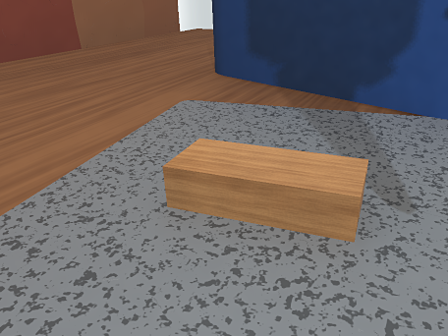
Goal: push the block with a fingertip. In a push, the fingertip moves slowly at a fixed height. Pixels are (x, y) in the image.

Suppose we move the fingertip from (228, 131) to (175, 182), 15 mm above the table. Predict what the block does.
It slides, and turns counterclockwise by about 45° (seen from above).
